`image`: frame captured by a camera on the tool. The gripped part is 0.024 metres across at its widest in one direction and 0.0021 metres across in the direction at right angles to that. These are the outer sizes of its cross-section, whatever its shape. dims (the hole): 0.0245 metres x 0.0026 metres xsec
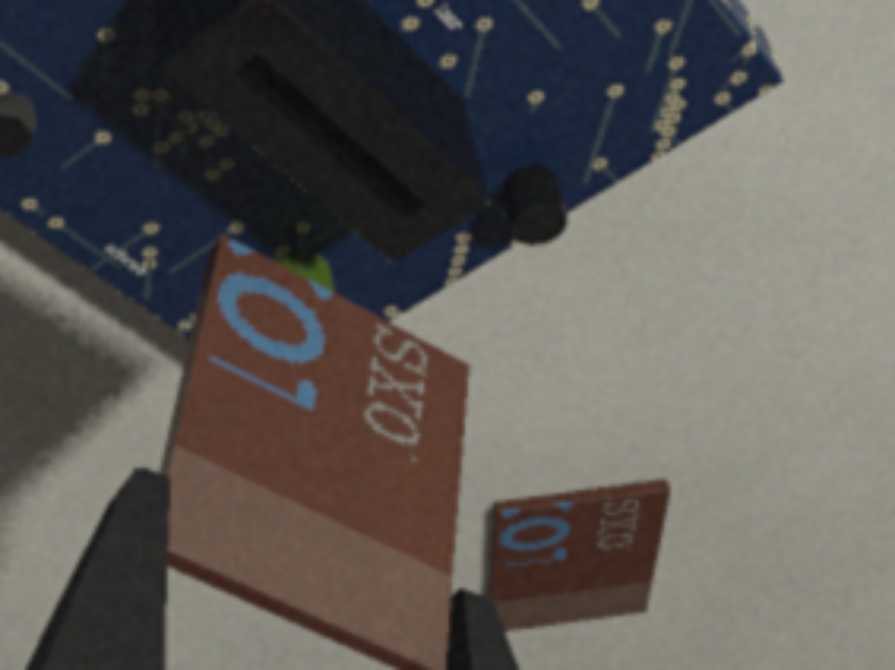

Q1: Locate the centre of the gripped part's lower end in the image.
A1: (342, 307)
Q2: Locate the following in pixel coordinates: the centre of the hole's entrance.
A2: (335, 141)
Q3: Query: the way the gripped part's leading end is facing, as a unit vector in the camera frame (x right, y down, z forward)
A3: [0.12, -0.76, 0.64]
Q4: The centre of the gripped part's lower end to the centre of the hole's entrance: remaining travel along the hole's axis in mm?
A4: 17.6 mm
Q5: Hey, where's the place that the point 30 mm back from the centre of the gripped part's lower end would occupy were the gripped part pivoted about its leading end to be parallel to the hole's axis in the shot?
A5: (400, 613)
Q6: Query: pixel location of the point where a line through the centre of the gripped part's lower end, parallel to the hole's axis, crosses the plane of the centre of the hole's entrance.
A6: (314, 158)
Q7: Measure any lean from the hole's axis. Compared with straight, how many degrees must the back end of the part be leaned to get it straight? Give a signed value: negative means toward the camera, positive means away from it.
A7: +7°
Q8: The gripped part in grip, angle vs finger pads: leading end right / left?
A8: right
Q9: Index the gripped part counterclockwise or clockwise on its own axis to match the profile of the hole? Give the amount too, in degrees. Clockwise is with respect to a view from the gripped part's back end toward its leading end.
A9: clockwise, 21 degrees
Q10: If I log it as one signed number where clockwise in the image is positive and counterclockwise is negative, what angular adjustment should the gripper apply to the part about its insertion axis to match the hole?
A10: 21°
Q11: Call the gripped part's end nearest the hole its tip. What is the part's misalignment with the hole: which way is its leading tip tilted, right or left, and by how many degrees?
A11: Right, 13 degrees
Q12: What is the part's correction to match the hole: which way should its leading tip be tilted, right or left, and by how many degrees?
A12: Left, 13 degrees
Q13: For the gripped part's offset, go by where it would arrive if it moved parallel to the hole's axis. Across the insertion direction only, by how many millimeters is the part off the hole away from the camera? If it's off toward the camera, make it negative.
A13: +1.5 mm
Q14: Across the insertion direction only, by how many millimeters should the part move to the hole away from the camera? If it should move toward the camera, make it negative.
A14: -1.5 mm
